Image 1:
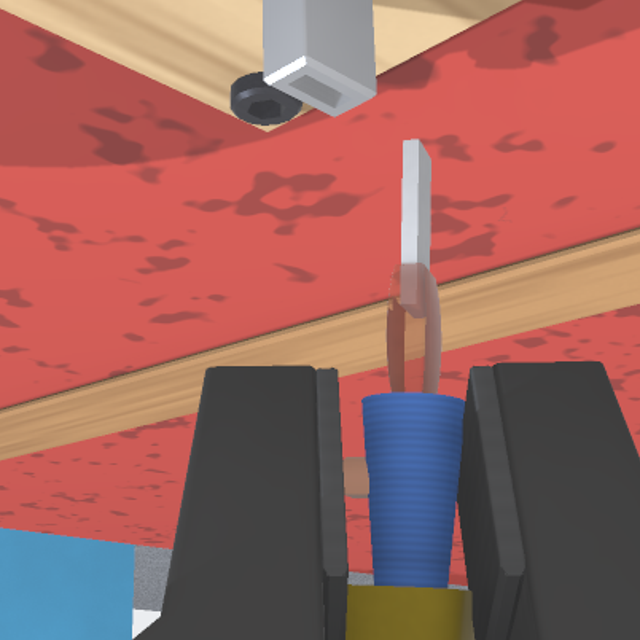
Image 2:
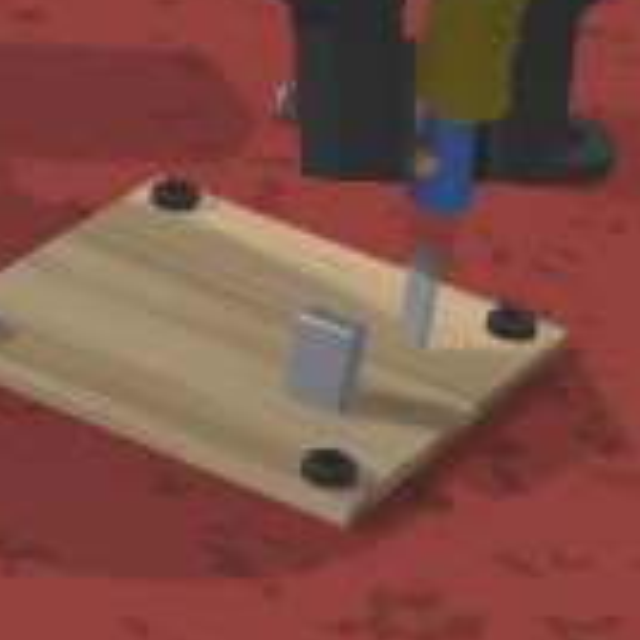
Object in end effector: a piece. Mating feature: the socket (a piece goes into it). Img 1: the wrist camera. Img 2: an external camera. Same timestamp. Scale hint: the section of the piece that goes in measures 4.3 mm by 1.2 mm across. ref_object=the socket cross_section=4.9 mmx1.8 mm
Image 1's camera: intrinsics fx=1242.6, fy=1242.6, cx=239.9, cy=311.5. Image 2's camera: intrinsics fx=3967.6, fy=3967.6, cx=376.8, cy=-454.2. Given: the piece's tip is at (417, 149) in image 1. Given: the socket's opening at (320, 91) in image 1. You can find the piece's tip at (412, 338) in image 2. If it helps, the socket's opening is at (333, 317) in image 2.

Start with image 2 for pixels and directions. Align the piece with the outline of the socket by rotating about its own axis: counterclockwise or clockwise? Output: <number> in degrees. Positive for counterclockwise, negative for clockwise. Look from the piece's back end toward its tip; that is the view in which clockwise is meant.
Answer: 27
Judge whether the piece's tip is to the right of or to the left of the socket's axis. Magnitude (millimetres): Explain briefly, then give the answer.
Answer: Tip at (412, 338), socket at (333, 317)
Gap along the axis ≈ 1.1 mm
Pushed straight in, it lands at (410, 346)
Its miss has a component of 81.5 px right
Scale that way ≈ 8.49 px/mm
Offset = 81.5 / 8.49 = 9.6 mm
Final answer: 9.6 mm right
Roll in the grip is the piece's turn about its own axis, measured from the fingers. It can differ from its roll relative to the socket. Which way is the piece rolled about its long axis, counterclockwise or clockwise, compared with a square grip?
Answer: counterclockwise
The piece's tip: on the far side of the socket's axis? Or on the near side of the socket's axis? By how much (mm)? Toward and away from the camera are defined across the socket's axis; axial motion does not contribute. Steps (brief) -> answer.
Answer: Image 2: tip at (412, 338), socket at (333, 317)
Image 1: tip at (417, 149), socket at (320, 91)
Let g be the gap along the axis, d the offset away from image 2's camera, and s the offset to the right in image 2
s ≈ 9.6 mm
In image 2 it looks -0.6 mm out along the axis: 0.9 g + 0.44 d = -0.6
In image 1 it looks 4.6 mm out along the axis: 0.86 g - 0.47 d + 0.21 s = 4.6
Solving: g = 1.1 mm, d = -3.5 mm
Final answer: 3.5 mm to the near side
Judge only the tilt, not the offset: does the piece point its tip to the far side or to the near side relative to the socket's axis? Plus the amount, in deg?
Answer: 8° to the far side
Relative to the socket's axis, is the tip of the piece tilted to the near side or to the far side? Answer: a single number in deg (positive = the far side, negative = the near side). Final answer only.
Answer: 8
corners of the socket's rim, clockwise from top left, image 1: (287, 84), (305, 74), (353, 99), (335, 108)
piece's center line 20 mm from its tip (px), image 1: (413, 407)
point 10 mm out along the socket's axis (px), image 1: (324, 218)
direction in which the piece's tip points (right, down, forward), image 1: [0.05, -0.97, 0.24]
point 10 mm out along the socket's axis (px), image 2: (346, 241)
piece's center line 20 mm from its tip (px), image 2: (439, 193)
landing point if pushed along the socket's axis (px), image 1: (416, 136)
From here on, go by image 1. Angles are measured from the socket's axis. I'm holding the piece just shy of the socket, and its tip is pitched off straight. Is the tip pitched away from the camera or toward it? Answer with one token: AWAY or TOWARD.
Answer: TOWARD
